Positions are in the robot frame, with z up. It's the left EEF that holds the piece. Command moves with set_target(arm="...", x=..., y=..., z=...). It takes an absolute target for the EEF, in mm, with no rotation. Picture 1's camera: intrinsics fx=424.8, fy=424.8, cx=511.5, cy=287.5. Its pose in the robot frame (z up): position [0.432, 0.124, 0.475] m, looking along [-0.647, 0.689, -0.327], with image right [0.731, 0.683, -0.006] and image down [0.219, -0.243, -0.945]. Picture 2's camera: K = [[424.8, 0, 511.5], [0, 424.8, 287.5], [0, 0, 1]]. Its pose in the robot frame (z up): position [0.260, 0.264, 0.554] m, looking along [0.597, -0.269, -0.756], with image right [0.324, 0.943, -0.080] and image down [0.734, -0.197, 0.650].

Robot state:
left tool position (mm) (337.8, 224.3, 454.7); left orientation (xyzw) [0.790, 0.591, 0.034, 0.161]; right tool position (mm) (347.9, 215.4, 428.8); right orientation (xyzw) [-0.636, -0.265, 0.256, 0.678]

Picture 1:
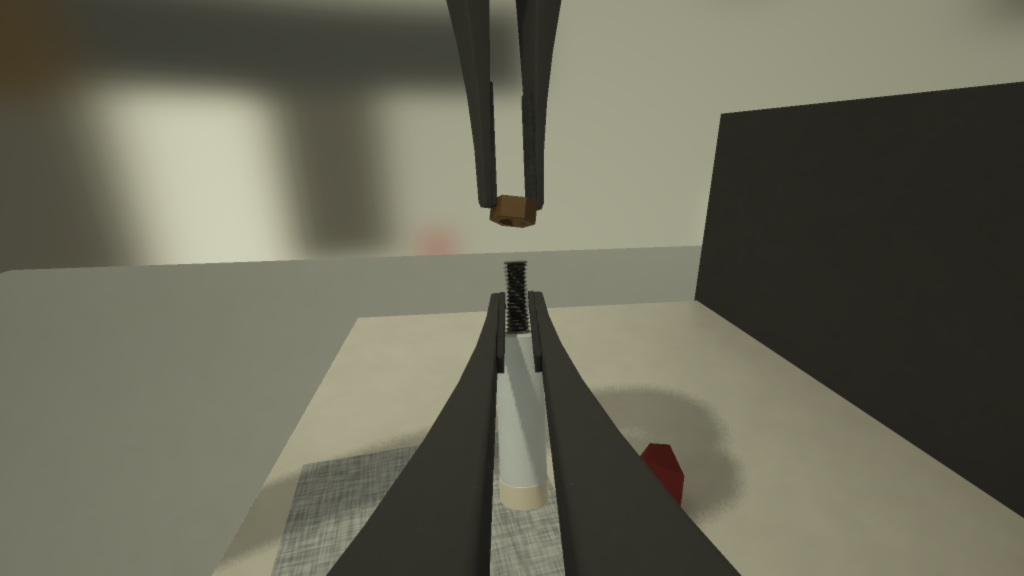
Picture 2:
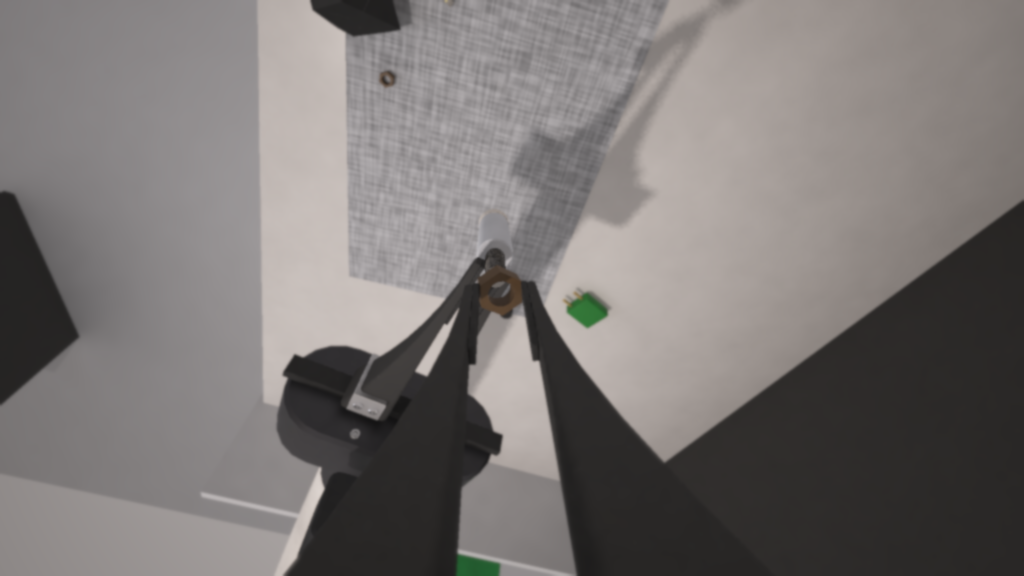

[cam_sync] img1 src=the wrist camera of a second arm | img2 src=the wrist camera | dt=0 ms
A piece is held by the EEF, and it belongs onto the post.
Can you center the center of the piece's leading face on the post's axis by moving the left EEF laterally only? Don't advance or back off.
set_target(arm="left", x=339.5, y=223.3, z=455.4)
